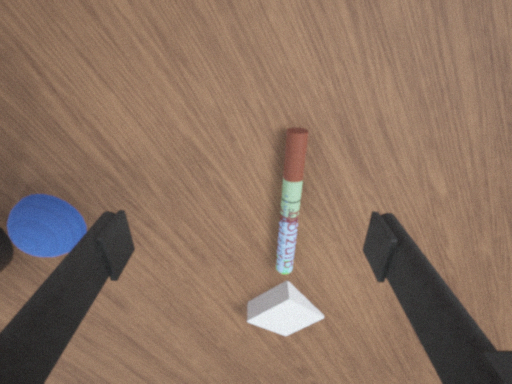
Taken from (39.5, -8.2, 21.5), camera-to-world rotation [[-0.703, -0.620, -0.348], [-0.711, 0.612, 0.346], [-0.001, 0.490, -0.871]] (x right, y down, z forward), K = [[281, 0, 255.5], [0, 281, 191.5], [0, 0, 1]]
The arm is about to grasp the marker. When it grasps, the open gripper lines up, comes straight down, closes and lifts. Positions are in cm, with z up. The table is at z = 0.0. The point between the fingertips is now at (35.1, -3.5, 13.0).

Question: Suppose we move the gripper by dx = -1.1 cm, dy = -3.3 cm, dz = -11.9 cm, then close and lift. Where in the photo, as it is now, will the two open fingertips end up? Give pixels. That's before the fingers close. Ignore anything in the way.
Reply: (234, 112) and (357, 112)

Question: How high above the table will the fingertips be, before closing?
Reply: 1.1 cm

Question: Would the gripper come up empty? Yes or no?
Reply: Yes

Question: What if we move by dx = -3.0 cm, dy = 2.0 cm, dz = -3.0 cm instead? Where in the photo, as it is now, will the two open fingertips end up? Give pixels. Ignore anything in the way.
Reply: (180, 249) and (347, 250)

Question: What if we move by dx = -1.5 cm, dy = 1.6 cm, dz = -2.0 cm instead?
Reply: (155, 241) and (340, 242)

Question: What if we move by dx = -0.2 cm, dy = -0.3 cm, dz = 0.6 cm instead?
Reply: (132, 238) and (380, 239)

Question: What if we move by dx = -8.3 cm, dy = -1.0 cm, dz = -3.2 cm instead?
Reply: (289, 269) and (445, 269)

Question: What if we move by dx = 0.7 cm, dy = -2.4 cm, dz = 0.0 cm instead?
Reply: (153, 177) and (415, 178)

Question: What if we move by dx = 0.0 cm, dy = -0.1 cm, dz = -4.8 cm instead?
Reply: (168, 172) and (337, 173)

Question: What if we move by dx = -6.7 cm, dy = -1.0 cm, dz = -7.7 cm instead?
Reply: (267, 209) and (395, 209)

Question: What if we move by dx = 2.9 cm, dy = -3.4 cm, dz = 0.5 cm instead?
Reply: (103, 111) and (417, 113)
